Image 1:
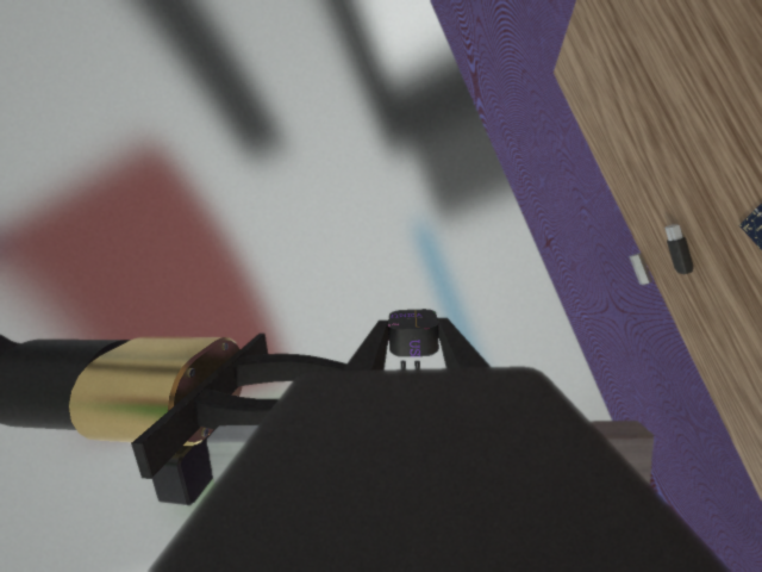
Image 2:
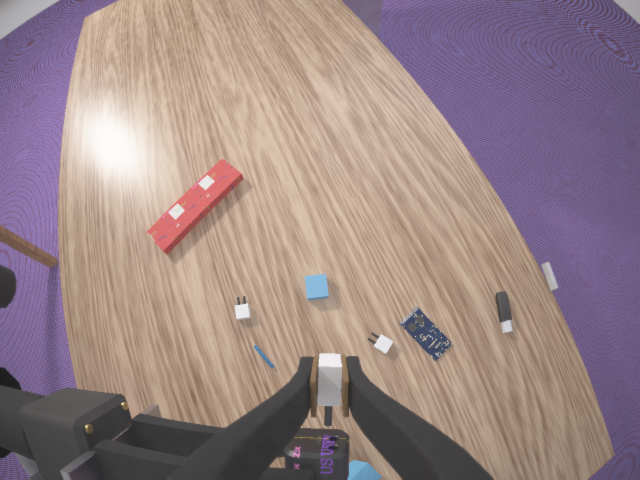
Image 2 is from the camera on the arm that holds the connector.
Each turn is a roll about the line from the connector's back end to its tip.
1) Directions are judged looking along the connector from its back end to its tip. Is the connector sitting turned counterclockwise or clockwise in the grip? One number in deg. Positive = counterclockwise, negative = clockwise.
0.0
